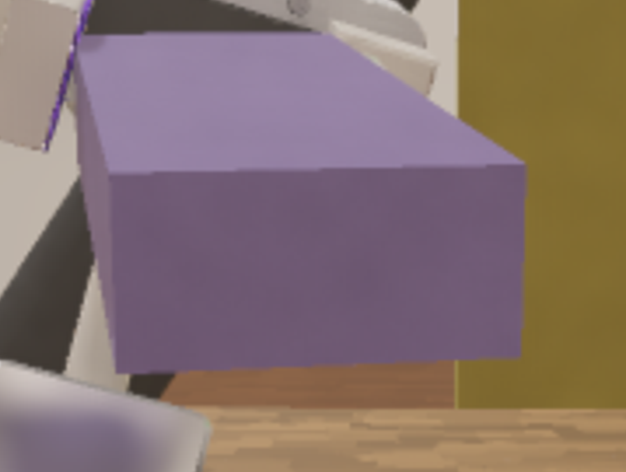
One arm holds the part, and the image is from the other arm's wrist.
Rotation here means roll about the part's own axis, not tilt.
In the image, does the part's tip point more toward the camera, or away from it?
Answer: toward
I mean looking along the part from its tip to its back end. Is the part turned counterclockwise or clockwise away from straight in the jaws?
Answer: counterclockwise
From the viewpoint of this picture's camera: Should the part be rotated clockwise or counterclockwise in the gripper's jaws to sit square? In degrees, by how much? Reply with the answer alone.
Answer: 17° clockwise
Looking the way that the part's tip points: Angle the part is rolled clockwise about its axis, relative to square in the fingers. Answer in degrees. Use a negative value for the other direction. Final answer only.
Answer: +17
